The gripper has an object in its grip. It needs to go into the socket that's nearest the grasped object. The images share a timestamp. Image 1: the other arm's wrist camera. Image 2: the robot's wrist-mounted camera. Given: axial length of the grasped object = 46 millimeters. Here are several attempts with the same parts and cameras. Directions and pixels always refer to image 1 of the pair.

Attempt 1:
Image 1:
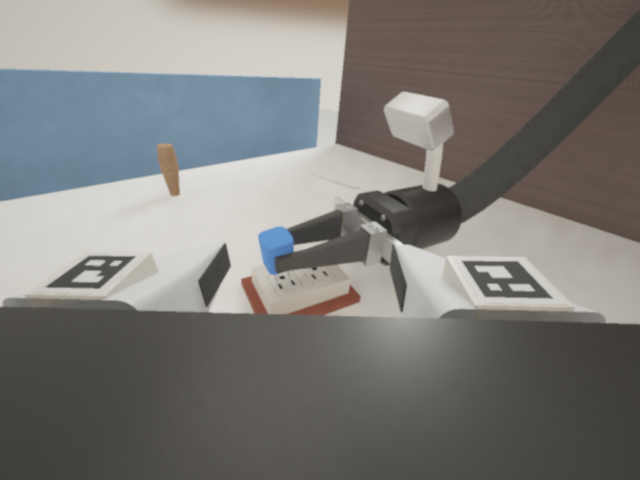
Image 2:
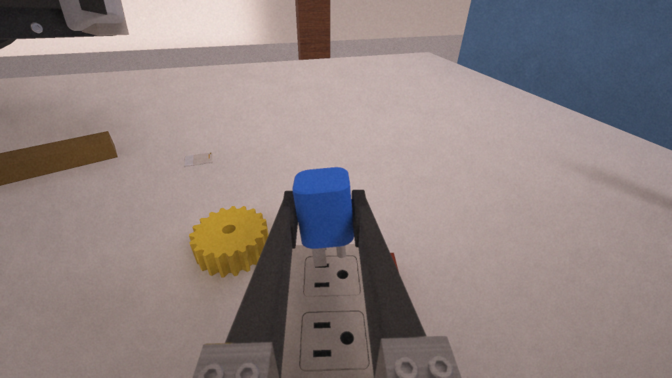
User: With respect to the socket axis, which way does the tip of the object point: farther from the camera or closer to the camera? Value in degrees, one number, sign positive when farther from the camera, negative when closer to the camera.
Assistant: +8
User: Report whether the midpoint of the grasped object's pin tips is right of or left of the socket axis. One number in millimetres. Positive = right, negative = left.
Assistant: -3.5
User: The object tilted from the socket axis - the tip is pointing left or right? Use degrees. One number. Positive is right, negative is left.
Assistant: +6
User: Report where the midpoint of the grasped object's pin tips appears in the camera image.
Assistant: (280, 274)
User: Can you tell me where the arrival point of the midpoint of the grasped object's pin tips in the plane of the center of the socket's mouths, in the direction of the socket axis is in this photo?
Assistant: (280, 282)
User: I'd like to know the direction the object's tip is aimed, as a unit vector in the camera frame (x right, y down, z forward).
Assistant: [0.01, 0.76, 0.65]
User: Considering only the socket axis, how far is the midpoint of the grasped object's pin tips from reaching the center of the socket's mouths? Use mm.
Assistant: 9.4 mm

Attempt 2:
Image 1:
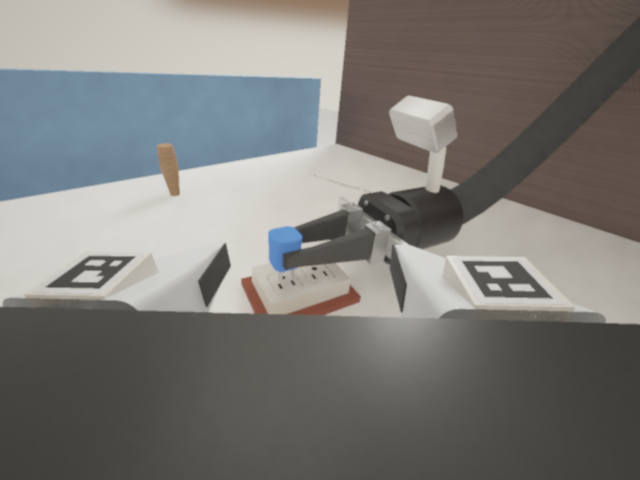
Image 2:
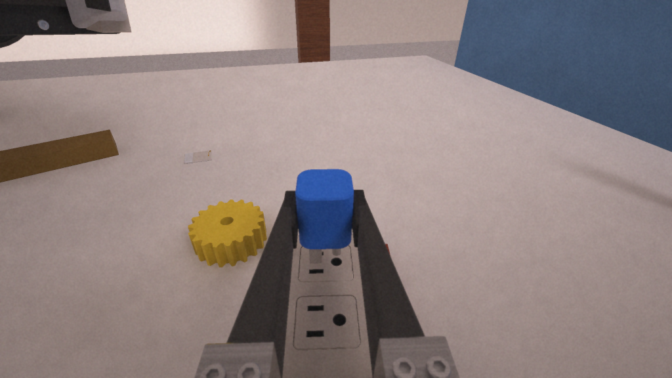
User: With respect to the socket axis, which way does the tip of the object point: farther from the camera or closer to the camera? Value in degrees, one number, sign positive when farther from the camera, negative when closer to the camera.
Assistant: 0
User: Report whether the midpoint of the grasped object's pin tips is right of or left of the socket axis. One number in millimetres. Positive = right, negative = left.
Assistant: 0.0
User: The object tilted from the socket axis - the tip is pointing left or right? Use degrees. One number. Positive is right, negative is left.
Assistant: 0
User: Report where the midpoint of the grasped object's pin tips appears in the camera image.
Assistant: (284, 275)
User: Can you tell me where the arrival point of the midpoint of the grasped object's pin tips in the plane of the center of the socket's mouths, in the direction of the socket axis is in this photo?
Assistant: (284, 281)
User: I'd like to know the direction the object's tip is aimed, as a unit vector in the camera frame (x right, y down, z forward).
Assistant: [-0.07, 0.84, 0.53]
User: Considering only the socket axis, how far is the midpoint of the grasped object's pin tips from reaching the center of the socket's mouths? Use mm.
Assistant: 6.6 mm

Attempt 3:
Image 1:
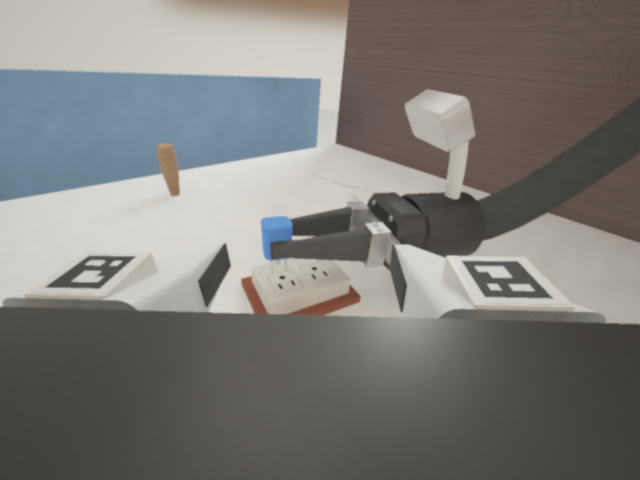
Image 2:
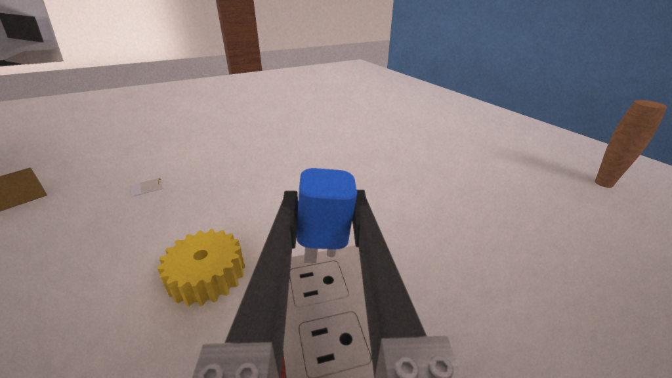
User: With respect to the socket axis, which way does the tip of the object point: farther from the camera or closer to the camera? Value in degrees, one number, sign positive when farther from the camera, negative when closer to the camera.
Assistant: -6
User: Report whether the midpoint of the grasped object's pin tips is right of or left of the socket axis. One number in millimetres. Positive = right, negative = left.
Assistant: -5.7
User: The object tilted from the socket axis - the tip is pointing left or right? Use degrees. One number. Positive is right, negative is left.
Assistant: +2
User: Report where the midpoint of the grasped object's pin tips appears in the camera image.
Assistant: (278, 267)
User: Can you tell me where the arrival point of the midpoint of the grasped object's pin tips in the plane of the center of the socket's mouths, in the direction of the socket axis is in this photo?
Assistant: (278, 280)
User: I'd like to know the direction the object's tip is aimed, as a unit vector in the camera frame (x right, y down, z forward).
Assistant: [-0.02, 0.89, 0.45]
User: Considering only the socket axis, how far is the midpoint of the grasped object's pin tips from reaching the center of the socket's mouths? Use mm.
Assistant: 15.8 mm
